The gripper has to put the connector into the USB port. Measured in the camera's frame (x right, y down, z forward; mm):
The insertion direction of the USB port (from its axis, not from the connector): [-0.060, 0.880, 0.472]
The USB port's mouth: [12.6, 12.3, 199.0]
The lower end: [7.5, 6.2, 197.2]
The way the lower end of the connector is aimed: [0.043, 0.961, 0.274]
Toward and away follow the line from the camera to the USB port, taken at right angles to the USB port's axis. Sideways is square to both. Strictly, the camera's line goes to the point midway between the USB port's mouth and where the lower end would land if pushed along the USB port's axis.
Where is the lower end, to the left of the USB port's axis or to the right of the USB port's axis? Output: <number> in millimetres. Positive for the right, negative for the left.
-5.5

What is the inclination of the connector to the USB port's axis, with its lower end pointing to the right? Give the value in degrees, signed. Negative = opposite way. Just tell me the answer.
6.9

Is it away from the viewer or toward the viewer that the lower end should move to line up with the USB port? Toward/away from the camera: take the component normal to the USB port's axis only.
Toward

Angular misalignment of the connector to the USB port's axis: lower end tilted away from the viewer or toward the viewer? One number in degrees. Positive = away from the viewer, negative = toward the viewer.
-11.8
